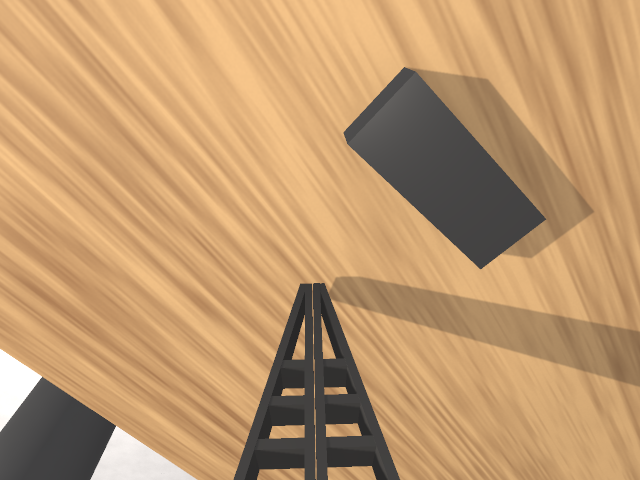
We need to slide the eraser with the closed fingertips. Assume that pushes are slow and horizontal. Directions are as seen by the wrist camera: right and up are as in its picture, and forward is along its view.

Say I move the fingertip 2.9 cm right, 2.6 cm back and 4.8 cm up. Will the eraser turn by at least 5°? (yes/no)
yes

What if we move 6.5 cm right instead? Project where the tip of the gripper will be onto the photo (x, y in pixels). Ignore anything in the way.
[520, 293]
